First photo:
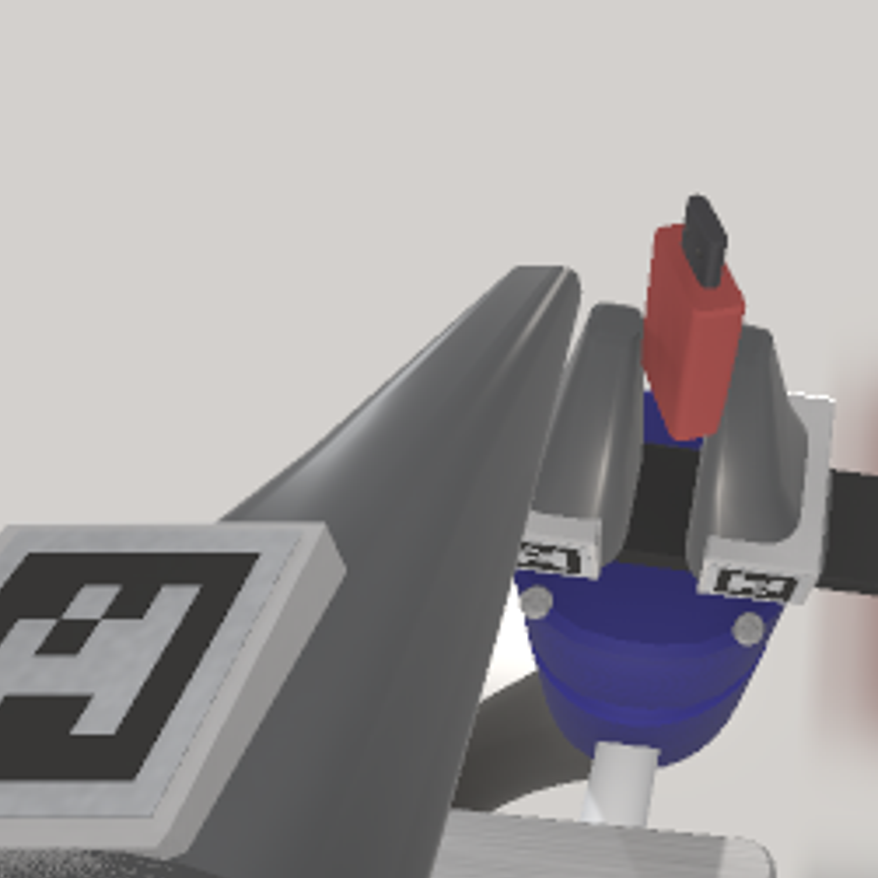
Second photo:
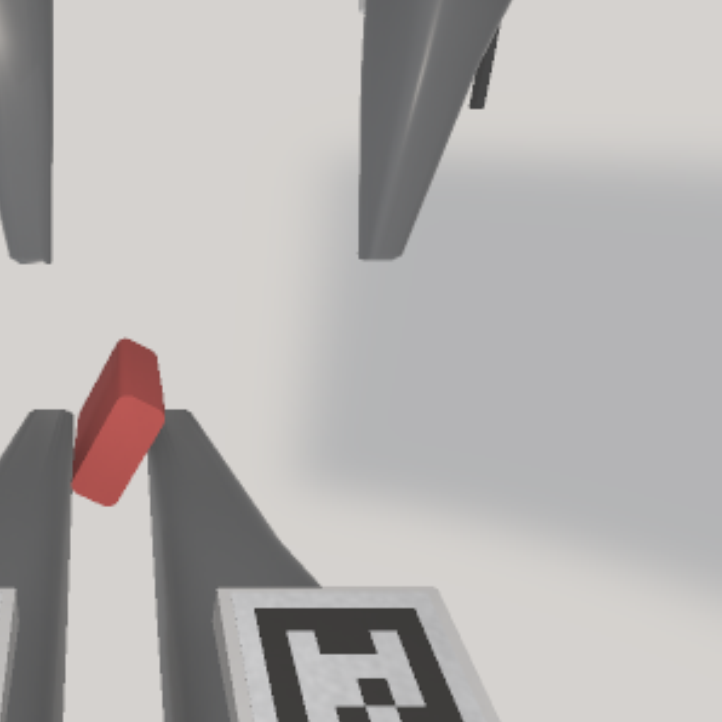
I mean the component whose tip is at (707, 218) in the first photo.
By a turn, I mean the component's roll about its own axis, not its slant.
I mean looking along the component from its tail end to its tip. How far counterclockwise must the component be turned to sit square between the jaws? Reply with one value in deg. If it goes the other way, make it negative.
+26.8

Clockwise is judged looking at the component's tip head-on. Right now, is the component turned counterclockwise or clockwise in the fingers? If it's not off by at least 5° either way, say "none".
Counterclockwise

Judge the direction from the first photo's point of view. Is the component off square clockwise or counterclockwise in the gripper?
Counterclockwise

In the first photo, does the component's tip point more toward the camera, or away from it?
Toward
